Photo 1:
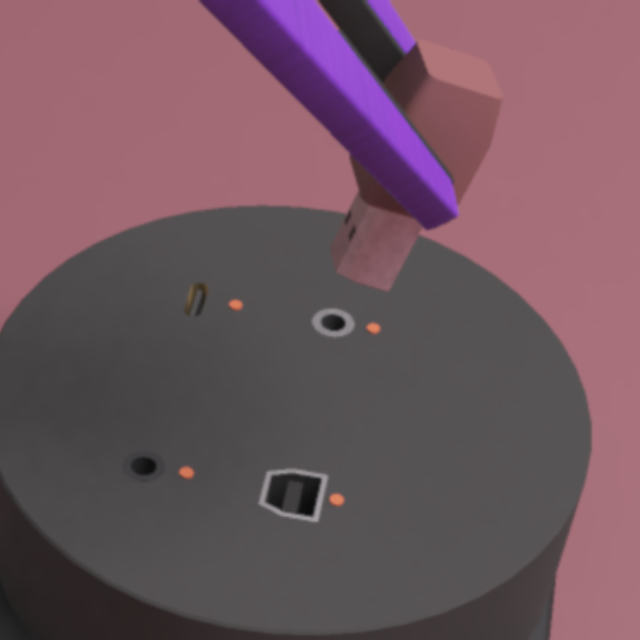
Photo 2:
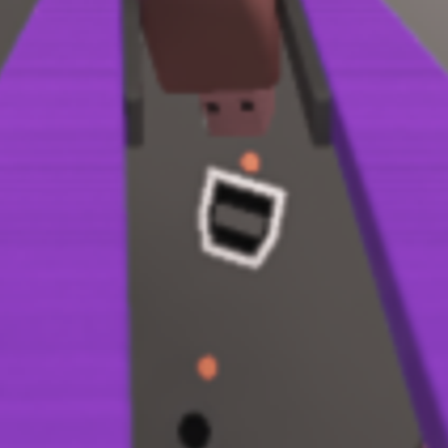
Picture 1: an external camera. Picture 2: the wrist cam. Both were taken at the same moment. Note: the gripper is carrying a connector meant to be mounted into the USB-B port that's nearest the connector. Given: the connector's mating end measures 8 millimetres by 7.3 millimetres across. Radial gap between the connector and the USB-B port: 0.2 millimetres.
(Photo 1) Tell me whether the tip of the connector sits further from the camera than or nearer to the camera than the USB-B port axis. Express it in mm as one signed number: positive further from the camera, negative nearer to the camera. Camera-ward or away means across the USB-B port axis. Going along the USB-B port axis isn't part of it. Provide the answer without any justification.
0

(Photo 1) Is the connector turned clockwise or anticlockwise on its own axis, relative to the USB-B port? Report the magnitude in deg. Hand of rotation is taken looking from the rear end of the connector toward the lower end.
15.5 degrees anticlockwise

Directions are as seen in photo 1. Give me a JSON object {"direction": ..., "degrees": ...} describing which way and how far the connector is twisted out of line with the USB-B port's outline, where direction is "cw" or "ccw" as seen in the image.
{"direction": "ccw", "degrees": 15.5}

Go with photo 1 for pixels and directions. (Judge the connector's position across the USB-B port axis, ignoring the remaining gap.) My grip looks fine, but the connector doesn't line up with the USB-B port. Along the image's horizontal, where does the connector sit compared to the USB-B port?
To the right of it.

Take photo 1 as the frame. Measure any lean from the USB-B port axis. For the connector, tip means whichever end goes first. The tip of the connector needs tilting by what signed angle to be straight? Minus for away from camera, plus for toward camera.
-10.3°

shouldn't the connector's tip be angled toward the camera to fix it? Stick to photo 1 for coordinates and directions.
no

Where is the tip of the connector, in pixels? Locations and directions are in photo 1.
(357, 268)

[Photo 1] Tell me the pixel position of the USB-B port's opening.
(292, 493)

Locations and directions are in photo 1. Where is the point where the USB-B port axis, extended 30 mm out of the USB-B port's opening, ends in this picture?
(311, 344)

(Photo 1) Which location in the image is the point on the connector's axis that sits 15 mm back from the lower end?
(407, 171)

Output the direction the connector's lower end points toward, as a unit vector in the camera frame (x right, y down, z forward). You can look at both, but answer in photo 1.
[-0.35, 0.68, 0.64]

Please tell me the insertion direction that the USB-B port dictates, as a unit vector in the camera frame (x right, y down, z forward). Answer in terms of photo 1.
[-0.04, 0.63, 0.78]

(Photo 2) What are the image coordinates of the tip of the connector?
(238, 103)

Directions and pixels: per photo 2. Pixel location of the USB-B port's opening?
(239, 219)

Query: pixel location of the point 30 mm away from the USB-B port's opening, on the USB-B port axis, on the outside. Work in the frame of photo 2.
(230, 176)

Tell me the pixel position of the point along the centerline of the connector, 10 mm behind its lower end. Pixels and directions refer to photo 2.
(223, 48)

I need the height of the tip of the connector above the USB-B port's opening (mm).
44

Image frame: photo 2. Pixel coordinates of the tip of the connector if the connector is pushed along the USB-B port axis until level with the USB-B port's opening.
(248, 180)

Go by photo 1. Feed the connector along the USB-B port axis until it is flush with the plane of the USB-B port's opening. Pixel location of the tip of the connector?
(323, 499)
